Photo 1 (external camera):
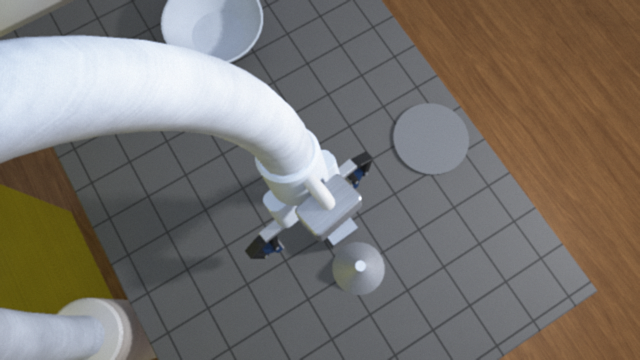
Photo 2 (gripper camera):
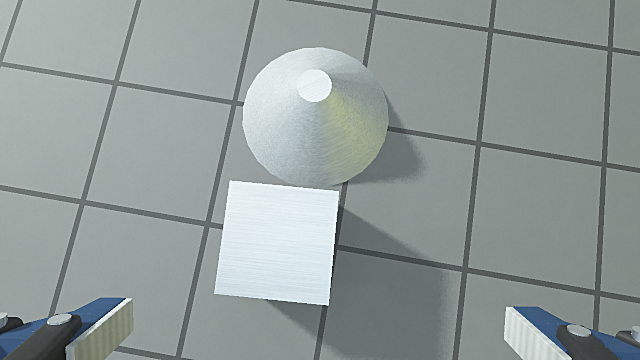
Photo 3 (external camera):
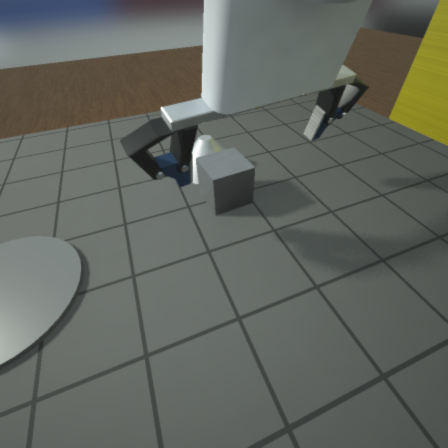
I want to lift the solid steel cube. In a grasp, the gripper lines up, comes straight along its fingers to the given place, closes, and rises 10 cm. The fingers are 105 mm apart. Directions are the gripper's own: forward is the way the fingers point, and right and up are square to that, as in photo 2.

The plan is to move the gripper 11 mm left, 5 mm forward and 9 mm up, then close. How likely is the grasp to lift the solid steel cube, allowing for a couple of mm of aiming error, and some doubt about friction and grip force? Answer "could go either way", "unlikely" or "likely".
unlikely

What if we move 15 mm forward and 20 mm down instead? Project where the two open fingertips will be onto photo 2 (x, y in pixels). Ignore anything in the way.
[158, 350] and [477, 357]

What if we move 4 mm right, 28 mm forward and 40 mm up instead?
[182, 166] and [484, 172]

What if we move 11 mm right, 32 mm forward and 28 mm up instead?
[205, 199] and [496, 205]

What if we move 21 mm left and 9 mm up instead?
[58, 281] and [431, 289]
